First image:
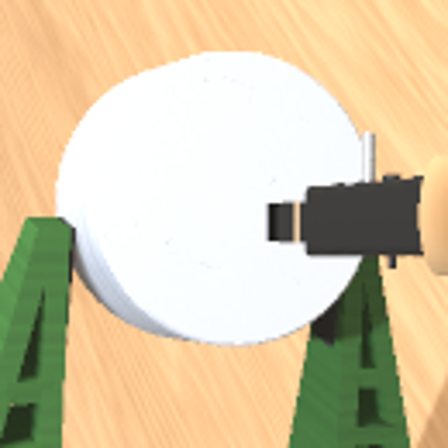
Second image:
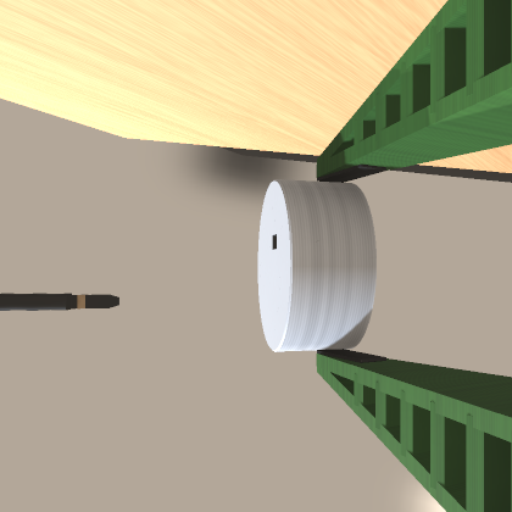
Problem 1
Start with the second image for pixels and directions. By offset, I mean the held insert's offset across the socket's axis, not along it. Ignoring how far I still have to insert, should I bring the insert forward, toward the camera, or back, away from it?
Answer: I should bring it back.
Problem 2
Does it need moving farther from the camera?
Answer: Yes.
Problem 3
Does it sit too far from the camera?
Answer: No.
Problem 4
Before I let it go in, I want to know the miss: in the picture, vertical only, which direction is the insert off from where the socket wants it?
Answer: Down
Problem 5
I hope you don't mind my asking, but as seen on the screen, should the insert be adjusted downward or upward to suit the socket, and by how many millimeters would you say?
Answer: Upward, 11.5 mm
